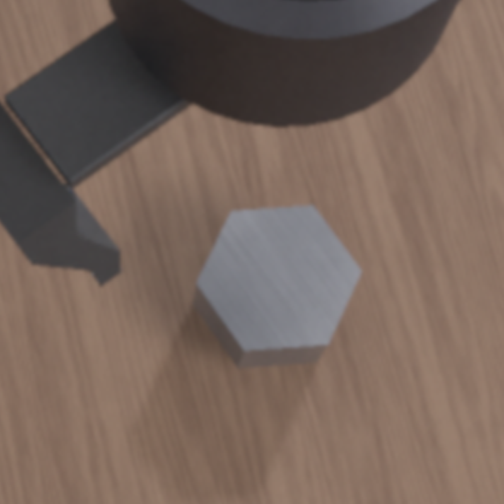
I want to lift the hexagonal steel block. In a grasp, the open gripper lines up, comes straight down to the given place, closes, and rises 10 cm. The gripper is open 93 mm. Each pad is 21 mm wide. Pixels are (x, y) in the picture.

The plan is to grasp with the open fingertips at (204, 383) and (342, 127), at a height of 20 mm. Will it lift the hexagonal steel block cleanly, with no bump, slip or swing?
Yes.
